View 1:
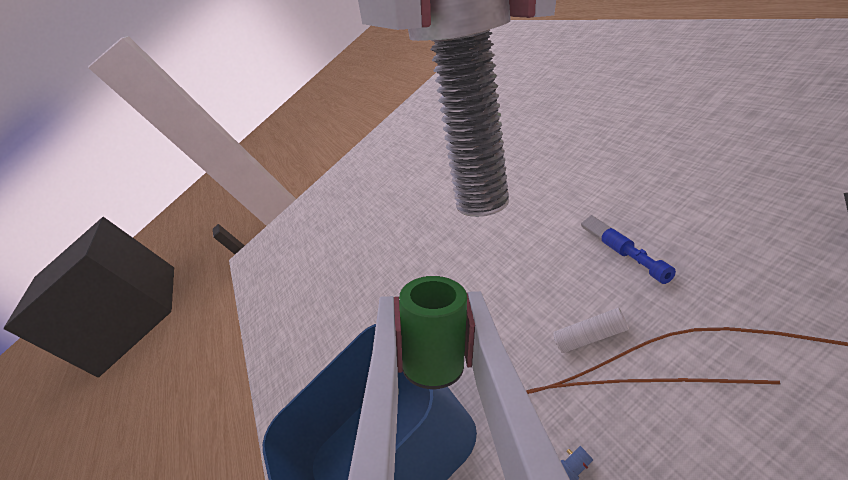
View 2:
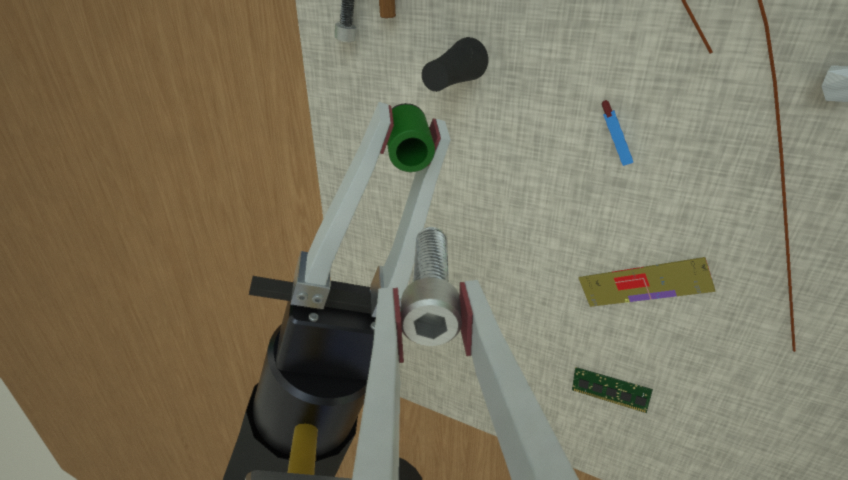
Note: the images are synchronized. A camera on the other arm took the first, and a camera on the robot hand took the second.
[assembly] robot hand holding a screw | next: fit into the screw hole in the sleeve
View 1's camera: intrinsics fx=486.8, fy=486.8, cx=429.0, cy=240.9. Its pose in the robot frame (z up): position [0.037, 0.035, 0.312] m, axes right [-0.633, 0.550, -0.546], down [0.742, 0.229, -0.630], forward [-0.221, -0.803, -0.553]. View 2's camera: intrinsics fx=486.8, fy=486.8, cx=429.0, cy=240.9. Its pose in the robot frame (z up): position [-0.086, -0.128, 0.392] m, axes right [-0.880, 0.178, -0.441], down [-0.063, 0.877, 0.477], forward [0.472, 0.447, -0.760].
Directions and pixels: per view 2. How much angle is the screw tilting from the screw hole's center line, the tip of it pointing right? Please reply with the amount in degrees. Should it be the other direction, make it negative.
7

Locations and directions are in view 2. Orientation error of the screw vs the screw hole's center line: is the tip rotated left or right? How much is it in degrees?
right, 7 degrees

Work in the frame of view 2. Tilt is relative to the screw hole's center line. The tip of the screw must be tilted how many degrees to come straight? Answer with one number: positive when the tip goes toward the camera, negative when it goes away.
+7°

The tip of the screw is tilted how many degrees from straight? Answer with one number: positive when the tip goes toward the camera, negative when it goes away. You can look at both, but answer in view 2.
-7°

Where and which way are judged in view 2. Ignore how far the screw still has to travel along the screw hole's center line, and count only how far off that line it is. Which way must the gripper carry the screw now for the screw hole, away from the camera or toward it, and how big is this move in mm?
Toward the camera, 18.4 mm.

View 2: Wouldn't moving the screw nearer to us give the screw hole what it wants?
Yes
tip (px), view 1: (482, 205)
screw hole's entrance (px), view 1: (433, 294)
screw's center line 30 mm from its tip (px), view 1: (464, 63)
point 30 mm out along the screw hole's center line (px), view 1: (433, 198)
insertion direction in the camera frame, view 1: [0.00, 0.86, 0.51]
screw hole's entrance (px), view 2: (411, 152)
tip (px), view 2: (431, 239)
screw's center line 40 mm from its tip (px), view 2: (430, 309)
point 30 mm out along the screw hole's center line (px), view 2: (420, 191)
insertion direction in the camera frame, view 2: [-0.13, -0.61, 0.78]
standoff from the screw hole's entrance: 3.57 cm
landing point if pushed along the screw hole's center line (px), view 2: (420, 189)
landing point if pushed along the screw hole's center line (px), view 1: (475, 329)
